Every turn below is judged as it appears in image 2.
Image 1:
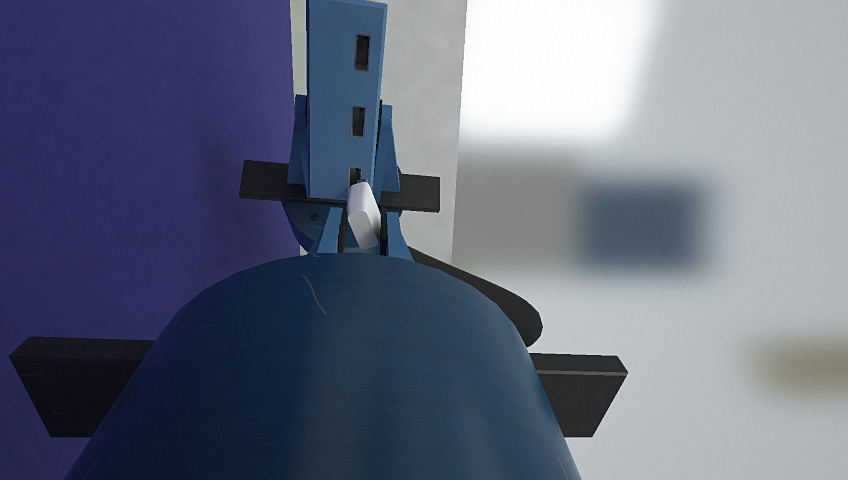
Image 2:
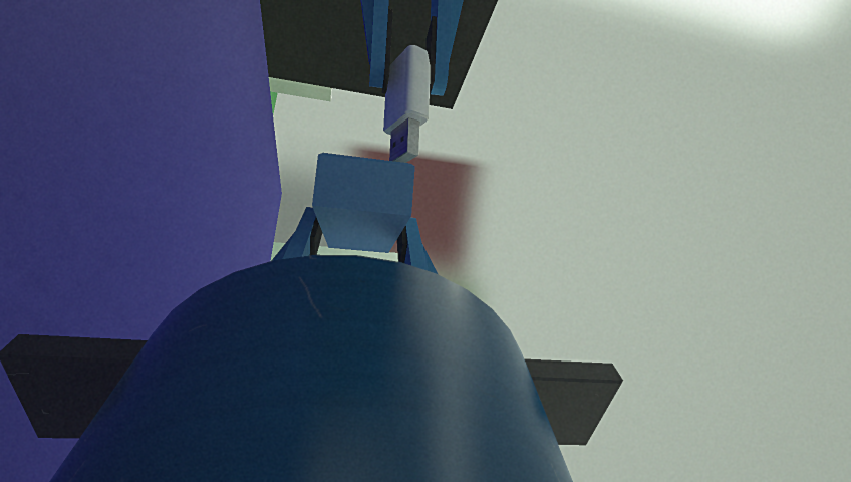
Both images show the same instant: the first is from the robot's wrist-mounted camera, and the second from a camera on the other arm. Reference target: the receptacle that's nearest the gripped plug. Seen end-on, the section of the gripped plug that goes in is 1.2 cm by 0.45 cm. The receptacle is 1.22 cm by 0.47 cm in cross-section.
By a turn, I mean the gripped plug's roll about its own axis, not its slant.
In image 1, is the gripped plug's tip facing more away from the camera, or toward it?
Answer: away
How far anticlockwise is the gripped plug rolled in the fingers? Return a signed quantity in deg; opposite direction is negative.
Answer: -23.5
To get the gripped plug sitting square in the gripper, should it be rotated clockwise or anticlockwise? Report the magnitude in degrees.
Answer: 23.5° anticlockwise
